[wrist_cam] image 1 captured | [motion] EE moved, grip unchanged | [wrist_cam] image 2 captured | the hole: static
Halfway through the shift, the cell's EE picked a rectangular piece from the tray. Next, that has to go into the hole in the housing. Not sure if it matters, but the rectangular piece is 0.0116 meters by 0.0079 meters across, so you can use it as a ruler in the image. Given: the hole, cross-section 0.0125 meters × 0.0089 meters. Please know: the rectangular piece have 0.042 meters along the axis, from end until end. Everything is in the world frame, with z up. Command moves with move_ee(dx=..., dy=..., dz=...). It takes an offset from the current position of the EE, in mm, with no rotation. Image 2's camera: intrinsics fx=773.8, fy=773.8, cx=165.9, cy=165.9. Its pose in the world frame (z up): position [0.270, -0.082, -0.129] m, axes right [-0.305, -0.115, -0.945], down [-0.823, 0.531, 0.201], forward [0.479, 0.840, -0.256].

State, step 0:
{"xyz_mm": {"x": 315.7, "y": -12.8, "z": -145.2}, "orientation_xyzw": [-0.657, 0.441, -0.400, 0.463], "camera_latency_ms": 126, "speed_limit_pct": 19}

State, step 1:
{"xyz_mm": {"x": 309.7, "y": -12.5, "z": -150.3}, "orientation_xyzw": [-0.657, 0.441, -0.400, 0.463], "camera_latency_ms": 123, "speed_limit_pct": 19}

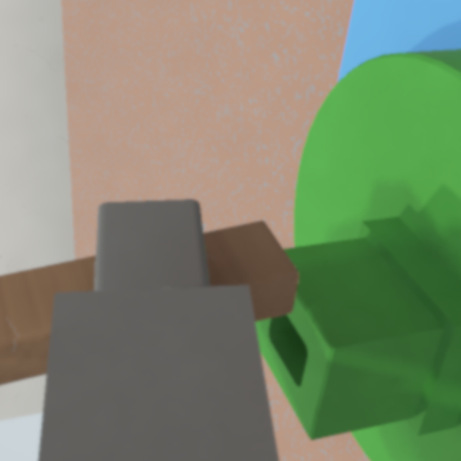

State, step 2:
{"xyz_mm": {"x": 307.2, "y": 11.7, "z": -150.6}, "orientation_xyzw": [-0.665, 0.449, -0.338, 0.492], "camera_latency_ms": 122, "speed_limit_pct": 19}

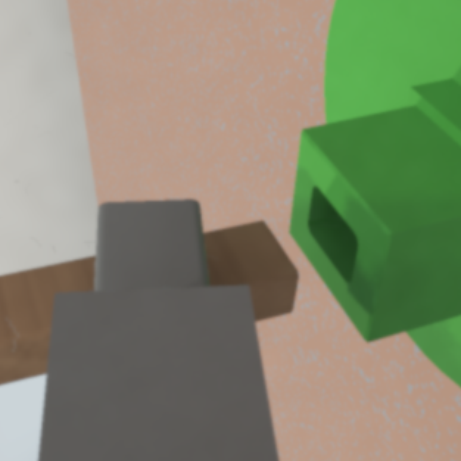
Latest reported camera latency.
122 ms

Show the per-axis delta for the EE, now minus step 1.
{"x": -2.5, "y": 24.2, "z": -0.3}

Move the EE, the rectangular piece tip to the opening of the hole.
move_ee(dx=1.7, dy=-2.2, dz=-8.2)
